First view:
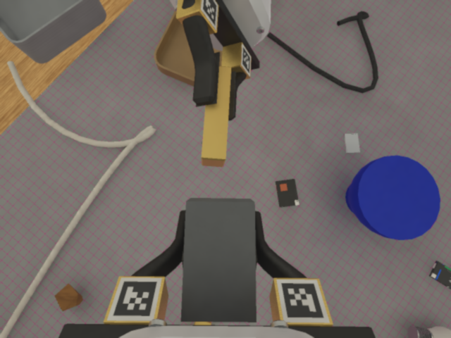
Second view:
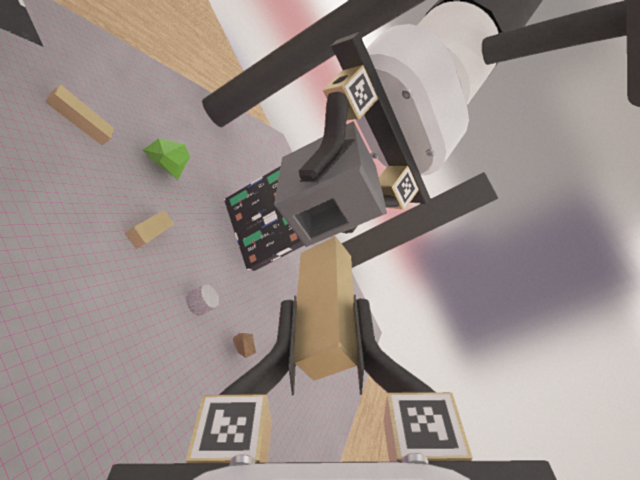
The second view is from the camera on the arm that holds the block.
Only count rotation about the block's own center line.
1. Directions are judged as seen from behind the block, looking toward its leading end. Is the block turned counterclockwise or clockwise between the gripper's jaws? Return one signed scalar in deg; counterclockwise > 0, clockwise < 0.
31
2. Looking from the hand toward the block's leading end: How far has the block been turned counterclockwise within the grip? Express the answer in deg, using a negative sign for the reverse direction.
31
